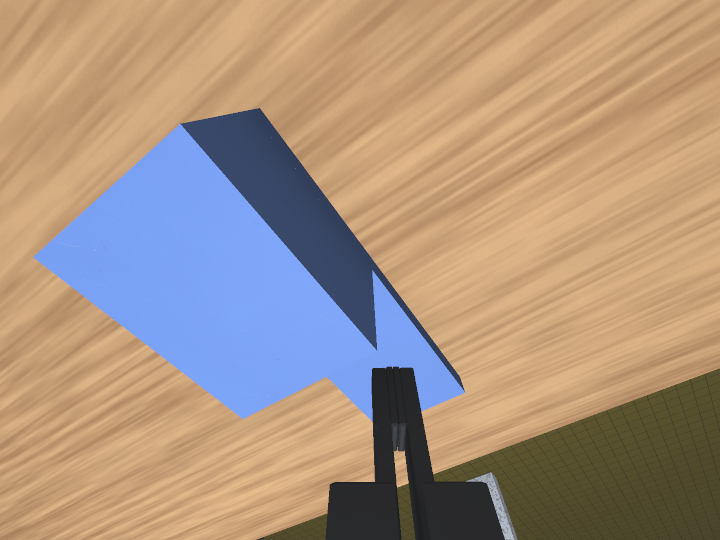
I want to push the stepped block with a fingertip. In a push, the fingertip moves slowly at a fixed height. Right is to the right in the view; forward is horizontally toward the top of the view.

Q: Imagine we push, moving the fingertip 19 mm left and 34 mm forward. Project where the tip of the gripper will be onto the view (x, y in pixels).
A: [335, 299]

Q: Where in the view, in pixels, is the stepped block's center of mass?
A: [282, 281]

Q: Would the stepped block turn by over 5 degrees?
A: Yes
